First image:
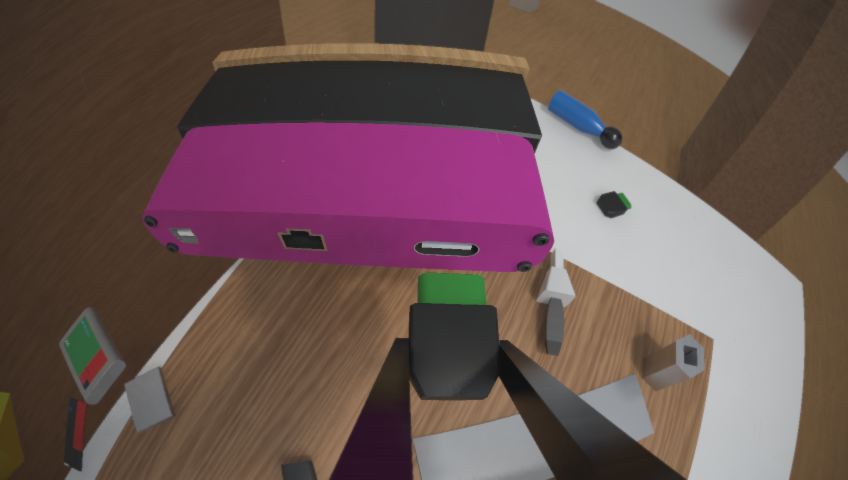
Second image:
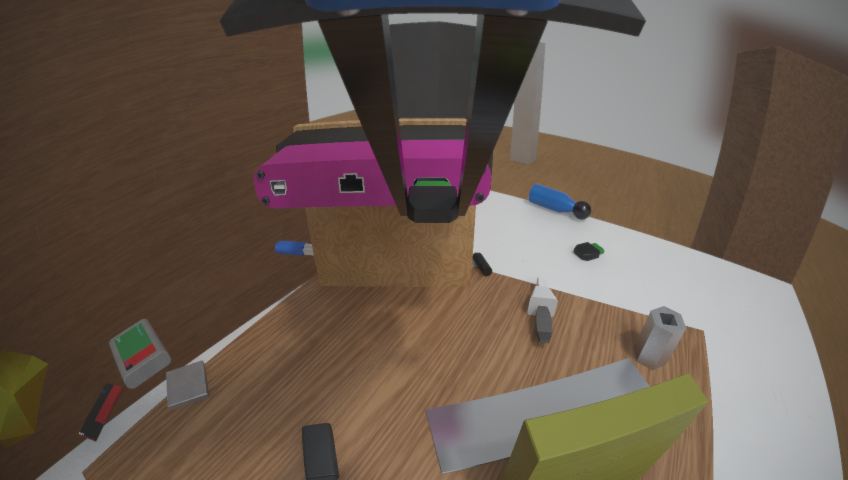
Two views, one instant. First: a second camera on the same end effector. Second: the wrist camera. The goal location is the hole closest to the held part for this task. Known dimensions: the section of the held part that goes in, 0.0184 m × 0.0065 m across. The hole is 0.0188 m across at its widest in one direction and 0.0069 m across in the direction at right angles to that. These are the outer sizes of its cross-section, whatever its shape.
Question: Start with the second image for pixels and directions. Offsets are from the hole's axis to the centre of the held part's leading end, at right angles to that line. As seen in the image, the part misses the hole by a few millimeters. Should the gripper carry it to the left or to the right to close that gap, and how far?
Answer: To the left, 1 mm
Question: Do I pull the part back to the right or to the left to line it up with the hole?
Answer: left
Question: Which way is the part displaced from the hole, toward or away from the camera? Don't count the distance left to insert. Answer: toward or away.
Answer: toward
